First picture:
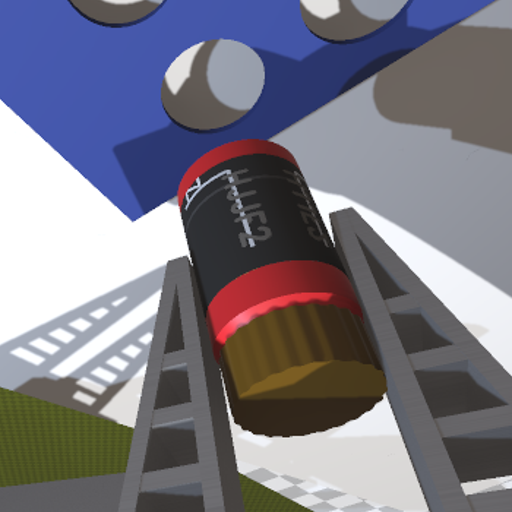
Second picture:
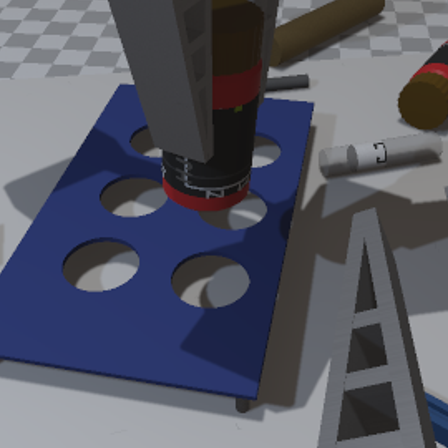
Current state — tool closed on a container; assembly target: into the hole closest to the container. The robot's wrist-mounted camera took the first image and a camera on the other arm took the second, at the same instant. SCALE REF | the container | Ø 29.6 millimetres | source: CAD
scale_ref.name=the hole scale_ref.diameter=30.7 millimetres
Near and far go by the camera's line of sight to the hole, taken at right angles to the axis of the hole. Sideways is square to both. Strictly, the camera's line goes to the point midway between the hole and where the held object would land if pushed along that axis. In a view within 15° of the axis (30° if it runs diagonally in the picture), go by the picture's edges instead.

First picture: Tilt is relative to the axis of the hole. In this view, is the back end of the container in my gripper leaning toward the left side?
No
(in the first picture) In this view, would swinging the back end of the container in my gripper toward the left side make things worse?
No
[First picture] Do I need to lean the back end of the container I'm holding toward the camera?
Yes.
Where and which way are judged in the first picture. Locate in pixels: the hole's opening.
[213, 89]
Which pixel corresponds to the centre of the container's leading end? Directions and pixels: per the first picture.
[235, 183]
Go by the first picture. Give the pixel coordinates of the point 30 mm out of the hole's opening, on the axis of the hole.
[228, 150]
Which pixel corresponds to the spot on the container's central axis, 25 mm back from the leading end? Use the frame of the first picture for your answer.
[260, 258]
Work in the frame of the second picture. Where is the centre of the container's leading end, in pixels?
[205, 188]
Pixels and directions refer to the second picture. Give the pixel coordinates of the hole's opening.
[210, 278]
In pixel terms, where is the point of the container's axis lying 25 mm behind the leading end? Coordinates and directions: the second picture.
[208, 124]
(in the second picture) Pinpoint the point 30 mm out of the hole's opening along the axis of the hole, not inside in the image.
[208, 219]
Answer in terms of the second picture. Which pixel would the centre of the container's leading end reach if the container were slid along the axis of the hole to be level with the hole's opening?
[209, 278]
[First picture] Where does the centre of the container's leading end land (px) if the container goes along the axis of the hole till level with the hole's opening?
[212, 88]
